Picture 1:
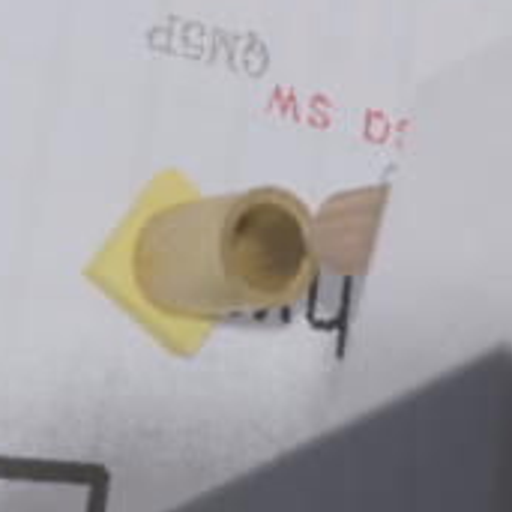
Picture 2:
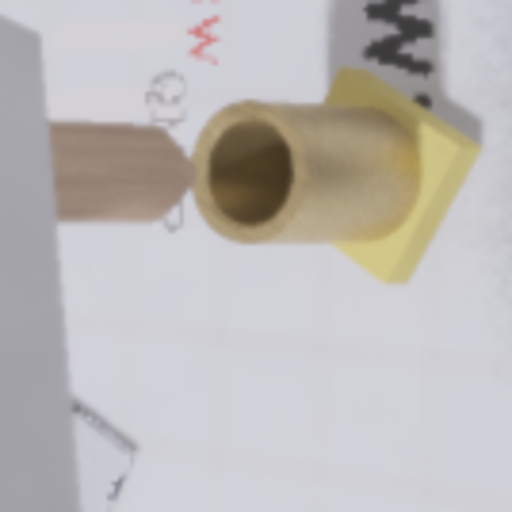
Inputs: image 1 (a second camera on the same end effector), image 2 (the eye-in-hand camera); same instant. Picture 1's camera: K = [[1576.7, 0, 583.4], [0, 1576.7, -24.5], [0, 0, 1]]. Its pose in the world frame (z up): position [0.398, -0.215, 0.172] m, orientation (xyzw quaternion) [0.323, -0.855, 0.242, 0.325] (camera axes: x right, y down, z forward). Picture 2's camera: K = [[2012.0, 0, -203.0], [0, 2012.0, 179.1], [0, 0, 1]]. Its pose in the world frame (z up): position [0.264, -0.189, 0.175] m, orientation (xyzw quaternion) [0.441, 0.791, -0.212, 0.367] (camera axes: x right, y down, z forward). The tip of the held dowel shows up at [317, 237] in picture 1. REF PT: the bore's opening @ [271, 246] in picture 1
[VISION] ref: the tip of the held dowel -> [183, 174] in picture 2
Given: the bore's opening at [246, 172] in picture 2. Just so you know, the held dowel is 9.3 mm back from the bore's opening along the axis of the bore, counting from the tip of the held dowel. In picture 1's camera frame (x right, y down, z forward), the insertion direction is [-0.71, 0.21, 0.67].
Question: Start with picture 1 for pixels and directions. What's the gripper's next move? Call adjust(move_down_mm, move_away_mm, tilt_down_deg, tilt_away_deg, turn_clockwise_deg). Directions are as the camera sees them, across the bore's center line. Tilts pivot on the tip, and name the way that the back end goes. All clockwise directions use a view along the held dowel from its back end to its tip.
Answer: adjust(0.2, 0.3, 0, 0, 0)
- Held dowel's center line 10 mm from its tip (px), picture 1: [372, 228]
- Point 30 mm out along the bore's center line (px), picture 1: [440, 220]
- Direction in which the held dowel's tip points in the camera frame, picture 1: [-0.71, 0.21, 0.67]
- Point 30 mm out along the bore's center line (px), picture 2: [31, 167]
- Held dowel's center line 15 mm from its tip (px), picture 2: [74, 172]
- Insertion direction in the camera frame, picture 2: [0.77, 0.01, 0.64]
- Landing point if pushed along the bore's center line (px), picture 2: [246, 175]
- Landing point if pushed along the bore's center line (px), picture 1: [268, 245]

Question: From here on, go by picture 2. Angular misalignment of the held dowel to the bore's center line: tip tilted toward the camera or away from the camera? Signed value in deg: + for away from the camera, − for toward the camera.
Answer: 0

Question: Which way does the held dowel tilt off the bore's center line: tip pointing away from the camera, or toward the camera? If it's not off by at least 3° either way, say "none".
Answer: none
